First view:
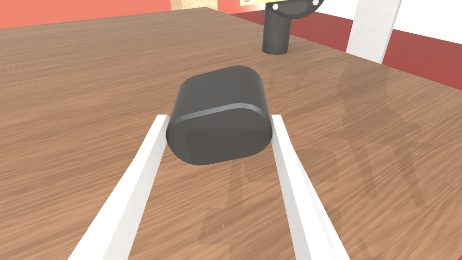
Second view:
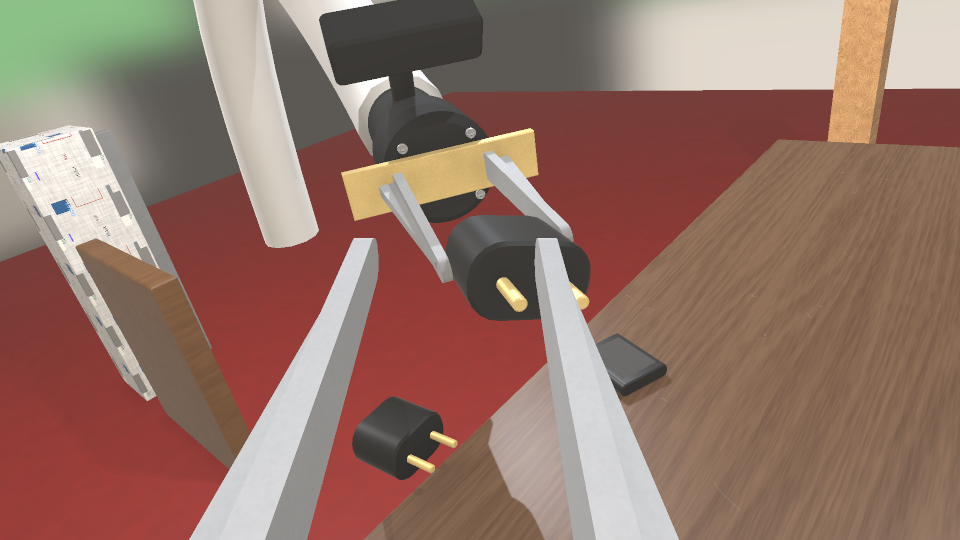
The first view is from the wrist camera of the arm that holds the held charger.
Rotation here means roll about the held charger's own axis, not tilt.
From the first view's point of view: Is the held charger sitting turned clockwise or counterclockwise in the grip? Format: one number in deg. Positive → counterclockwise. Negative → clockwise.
15
